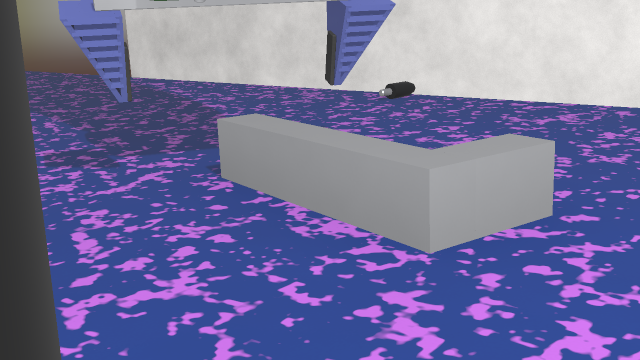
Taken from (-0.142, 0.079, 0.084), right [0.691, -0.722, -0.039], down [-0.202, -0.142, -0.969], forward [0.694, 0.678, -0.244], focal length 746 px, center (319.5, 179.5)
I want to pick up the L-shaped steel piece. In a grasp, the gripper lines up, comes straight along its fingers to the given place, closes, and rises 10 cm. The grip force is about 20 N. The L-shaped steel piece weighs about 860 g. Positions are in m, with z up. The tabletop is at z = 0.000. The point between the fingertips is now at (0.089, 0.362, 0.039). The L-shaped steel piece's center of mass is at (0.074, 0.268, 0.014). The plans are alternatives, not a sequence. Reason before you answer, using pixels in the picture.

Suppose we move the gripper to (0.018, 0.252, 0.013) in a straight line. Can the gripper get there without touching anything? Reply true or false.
Path of the gripper's tip: (233, 90) to (285, 214)
Height above the table: 0.039 m to 0.013 m
After 0.103 m, a finger hits the L-shaped steel piece at (404, 144).
Answer: false

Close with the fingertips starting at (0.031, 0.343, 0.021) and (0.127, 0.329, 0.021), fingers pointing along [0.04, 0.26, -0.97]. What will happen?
Open fingertips: (157, 153) and (335, 122)
Their height above the table: 0.021 m
Way in: clear.
The fingers overlap it by 0.009 m from their tips.
Width at the pads: 0.021 m
Once gripped, the pads press on it head-on.
Weight: about 860 g
Center of mass: (360, 172)
That's more twist than the pads can resist.
Answer: It swings in the fingers, since they grip too far from its center of mass.

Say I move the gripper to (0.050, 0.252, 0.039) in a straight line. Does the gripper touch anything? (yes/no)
Path of the gripper's tip: (233, 90) to (349, 122)
Height above the table: 0.039 m to 0.039 m
Nothing is in the way.
Answer: no

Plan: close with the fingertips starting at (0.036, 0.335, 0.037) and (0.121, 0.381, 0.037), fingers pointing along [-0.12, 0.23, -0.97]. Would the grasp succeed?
Open fingertips: (176, 113) and (255, 84)
Their height above the table: 0.037 m
Way in: clear.
Between the pads: nothing. They close 0.009 m short of it.
Answer: No

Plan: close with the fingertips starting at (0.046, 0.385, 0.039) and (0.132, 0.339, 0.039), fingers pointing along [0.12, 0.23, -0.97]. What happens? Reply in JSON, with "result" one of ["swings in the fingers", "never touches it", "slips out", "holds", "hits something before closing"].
Open fingertips: (131, 98) and (327, 82)
Their height above the table: 0.039 m
Way in: clear.
Between the pads: nothing. They close 0.039 m to the side of it.
Answer: {"result": "never touches it"}
